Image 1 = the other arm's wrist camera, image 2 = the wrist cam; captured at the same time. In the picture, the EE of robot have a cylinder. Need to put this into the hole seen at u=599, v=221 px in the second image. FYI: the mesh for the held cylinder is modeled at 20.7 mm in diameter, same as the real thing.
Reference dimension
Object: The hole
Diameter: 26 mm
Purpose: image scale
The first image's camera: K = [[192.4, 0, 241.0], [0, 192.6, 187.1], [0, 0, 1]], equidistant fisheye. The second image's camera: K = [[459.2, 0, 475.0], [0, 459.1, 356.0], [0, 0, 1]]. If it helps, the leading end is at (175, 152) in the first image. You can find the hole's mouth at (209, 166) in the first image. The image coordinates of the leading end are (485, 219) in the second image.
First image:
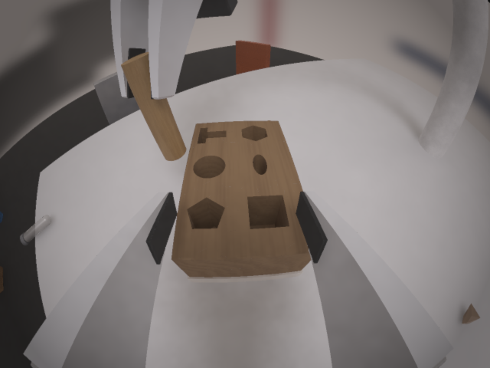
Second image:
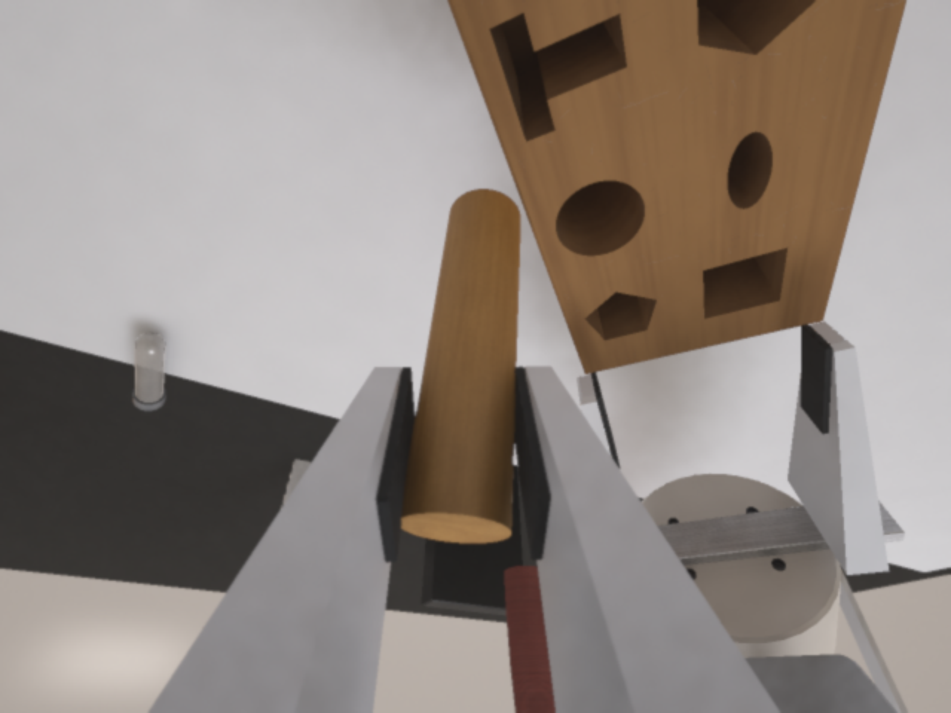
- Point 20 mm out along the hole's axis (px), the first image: (205, 146)
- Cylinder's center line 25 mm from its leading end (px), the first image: (164, 129)

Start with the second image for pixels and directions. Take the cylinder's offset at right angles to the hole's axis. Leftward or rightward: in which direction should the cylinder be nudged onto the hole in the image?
Rightward

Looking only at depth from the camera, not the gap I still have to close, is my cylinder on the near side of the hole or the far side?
It's on the near side.

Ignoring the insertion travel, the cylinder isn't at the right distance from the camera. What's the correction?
Move it farther from the camera.
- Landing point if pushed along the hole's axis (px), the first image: (176, 155)
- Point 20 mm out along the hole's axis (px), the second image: (612, 264)

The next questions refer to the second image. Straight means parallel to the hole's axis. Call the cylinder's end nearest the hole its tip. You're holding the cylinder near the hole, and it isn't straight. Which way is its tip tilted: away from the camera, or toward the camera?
toward

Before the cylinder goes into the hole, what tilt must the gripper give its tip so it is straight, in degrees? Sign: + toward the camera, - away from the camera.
-3.8°
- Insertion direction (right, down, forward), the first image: [0.01, 0.64, 0.77]
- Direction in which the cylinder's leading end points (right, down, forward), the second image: [0.08, -0.83, 0.56]
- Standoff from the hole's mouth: 4.0 mm
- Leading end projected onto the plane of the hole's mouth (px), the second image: (484, 211)

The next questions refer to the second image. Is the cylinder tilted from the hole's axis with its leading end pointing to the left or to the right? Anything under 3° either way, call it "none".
Right
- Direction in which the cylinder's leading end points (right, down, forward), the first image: [0.11, 0.59, 0.80]
